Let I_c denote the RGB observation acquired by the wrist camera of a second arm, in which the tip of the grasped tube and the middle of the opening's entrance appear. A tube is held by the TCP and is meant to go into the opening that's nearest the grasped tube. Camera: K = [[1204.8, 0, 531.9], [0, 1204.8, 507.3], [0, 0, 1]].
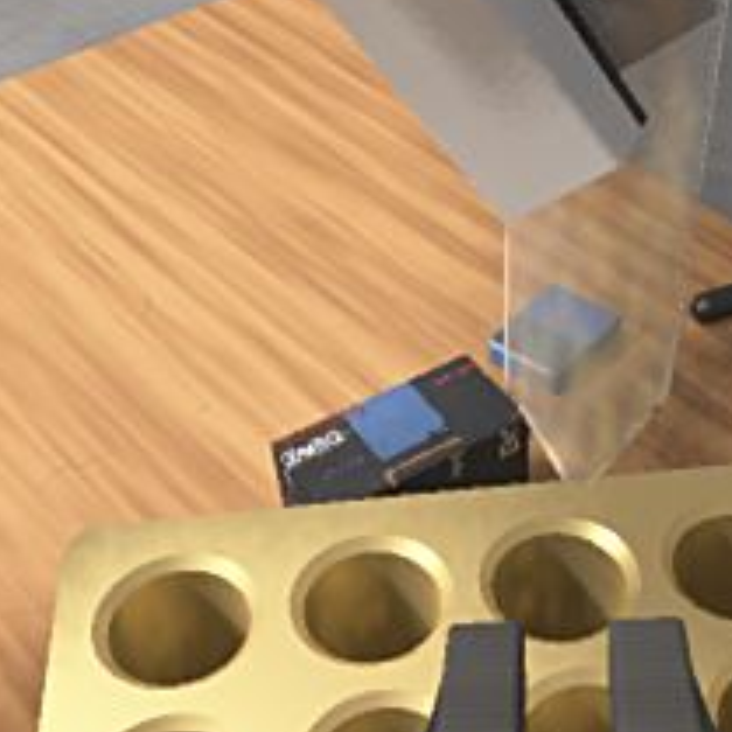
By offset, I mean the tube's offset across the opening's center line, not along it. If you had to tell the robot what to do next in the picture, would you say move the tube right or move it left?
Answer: I'd say move it left.
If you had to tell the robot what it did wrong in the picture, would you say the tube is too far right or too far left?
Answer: I'd say it's too far right.
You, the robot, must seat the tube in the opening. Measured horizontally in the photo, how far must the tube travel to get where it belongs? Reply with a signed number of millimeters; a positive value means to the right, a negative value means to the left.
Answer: -1.9 mm
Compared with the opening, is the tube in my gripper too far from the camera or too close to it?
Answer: It's too close to the camera.
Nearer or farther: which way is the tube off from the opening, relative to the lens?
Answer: Nearer
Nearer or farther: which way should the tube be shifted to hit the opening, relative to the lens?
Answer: Farther
